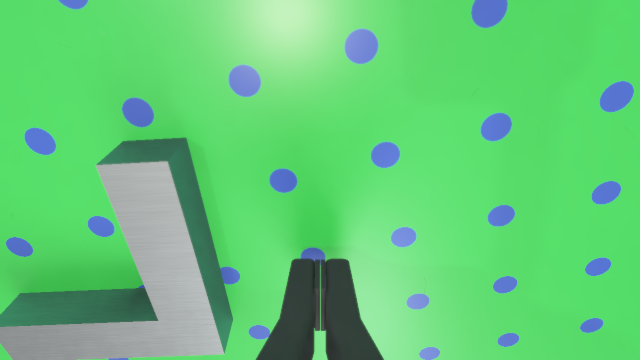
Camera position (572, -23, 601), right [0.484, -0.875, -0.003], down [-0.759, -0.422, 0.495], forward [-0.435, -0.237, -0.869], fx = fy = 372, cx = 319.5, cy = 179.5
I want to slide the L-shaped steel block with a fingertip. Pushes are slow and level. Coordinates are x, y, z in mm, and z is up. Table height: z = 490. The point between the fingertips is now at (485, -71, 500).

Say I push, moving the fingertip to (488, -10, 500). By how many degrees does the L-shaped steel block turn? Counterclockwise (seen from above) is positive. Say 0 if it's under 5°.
22

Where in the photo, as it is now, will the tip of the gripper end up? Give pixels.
(160, 205)

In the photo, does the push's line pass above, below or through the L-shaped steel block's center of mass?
Above it
